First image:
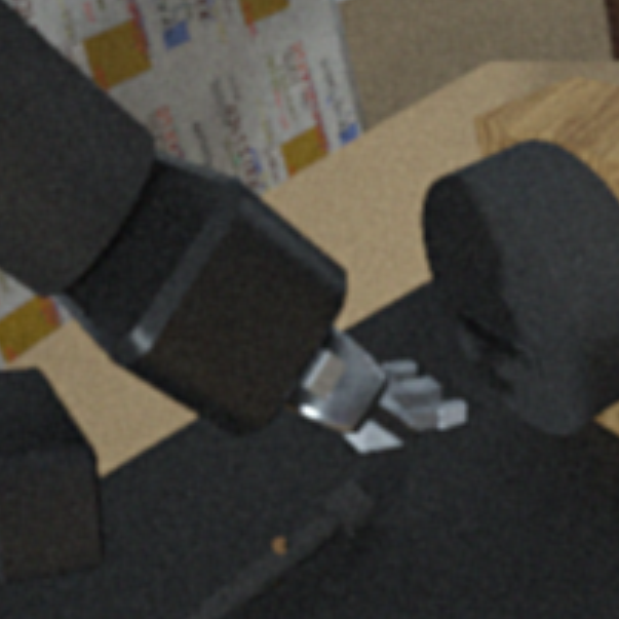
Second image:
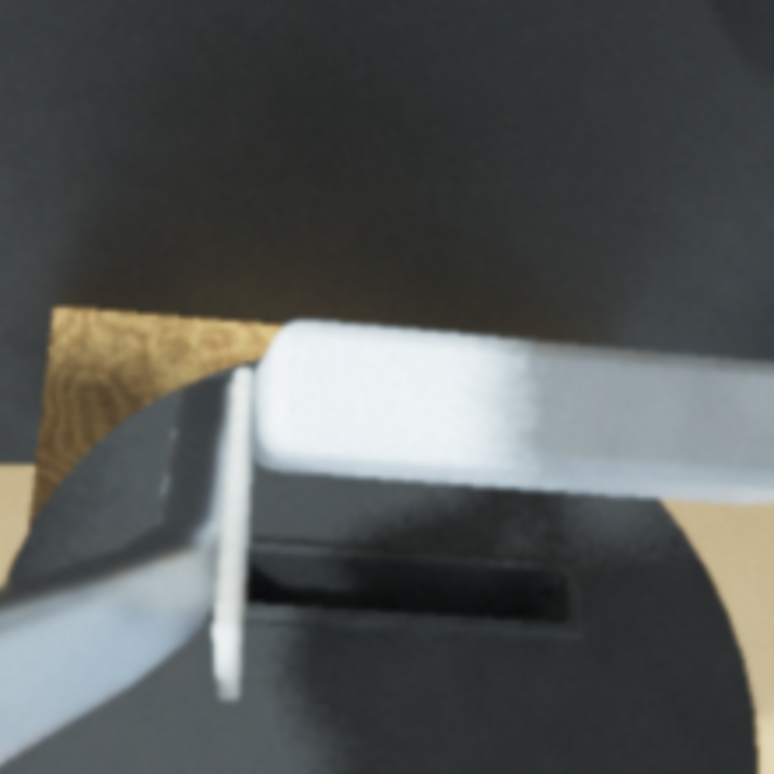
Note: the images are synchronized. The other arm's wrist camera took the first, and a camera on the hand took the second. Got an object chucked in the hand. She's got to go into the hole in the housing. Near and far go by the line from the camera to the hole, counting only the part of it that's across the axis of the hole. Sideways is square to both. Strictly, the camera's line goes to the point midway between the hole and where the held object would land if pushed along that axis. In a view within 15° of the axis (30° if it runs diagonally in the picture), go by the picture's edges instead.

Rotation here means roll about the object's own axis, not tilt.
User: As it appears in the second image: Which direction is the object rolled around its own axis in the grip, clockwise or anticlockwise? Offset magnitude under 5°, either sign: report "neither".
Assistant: neither

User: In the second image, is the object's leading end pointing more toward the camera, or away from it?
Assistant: away

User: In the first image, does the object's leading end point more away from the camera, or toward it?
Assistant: away

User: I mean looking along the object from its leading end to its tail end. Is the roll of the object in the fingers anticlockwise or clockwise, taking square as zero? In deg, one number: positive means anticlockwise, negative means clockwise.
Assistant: 3
